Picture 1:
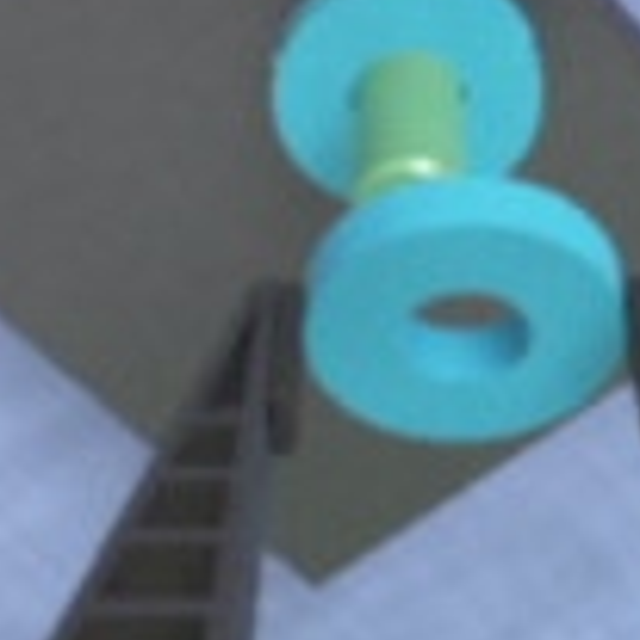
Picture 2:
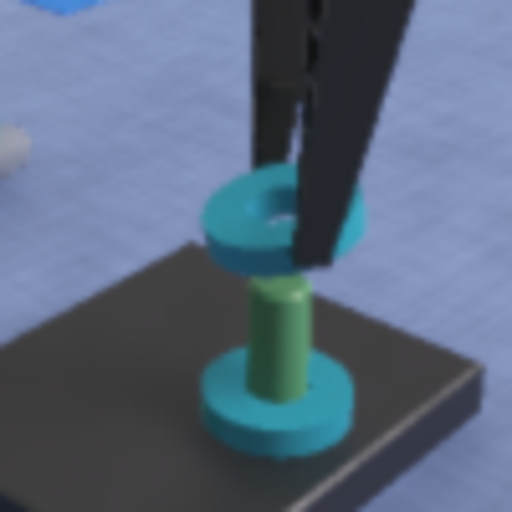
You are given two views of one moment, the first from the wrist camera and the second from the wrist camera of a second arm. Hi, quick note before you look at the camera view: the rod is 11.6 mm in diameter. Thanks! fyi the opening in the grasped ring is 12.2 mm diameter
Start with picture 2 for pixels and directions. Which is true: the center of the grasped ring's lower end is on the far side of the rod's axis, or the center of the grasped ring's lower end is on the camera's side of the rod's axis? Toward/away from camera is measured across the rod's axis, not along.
camera's side
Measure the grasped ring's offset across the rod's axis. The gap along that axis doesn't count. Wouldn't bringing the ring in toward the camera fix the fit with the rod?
No
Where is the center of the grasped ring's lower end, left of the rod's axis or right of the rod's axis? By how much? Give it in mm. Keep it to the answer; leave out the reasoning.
right, 1.1 mm
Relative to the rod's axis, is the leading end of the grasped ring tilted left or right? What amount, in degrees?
right, 12°
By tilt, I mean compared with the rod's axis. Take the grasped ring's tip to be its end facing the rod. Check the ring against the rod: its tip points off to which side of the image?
Right
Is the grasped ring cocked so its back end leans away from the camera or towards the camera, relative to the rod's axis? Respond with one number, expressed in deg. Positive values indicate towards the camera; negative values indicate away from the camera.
3
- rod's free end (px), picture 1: (409, 213)
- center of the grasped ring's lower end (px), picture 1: (462, 286)
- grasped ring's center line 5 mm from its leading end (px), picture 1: (464, 327)
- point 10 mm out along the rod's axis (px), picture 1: (410, 271)
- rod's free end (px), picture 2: (279, 281)
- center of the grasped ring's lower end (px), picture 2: (287, 233)
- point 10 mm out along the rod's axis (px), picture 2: (281, 233)
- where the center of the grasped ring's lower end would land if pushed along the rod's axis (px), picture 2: (285, 294)
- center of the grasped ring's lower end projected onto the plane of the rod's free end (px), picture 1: (458, 213)
